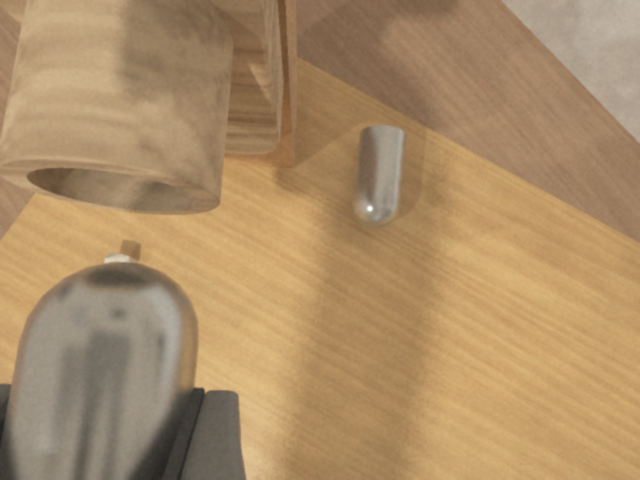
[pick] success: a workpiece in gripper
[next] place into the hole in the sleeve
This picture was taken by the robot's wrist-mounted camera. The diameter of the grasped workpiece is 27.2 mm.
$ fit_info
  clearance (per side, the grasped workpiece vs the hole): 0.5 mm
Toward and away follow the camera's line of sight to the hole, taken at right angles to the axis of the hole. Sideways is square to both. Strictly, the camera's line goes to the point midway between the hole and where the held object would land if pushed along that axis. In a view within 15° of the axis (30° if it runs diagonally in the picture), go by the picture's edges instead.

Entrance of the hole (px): (121, 194)
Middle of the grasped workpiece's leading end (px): (127, 263)
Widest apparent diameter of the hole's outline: 175 px
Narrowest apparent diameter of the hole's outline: 35 px
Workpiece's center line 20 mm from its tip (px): (112, 379)
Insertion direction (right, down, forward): [0.04, -0.99, 0.15]
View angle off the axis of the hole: 77.1 degrees
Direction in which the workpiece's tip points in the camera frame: [0.05, -0.99, 0.16]
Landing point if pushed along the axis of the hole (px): (136, 193)
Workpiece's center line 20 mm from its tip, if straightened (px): (113, 379)
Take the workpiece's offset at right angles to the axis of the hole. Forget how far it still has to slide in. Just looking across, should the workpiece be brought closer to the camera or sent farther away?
farther away
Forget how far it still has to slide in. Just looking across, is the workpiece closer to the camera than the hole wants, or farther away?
closer
